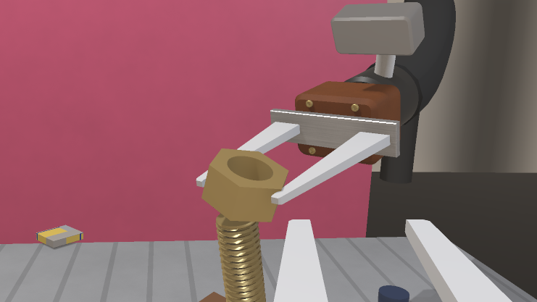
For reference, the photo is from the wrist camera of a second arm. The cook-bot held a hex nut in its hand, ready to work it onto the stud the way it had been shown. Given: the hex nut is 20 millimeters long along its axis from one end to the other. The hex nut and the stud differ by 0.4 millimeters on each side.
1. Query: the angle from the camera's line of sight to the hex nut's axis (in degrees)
59
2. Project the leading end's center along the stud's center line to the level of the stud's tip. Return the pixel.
(243, 219)
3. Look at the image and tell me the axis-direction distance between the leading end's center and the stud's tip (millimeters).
11
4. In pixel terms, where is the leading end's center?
(241, 200)
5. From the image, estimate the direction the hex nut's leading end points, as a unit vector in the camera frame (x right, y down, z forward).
[-0.24, 0.88, 0.40]
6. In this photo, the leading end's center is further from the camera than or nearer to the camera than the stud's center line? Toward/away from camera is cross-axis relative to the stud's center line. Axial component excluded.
Nearer
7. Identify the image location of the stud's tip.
(236, 216)
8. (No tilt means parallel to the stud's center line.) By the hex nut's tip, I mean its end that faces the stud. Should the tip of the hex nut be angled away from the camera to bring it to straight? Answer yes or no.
no
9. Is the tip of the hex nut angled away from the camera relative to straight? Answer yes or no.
yes
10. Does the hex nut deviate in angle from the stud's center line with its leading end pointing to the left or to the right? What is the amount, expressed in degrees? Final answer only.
19 deg left
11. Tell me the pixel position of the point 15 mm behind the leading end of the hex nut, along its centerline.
(247, 176)
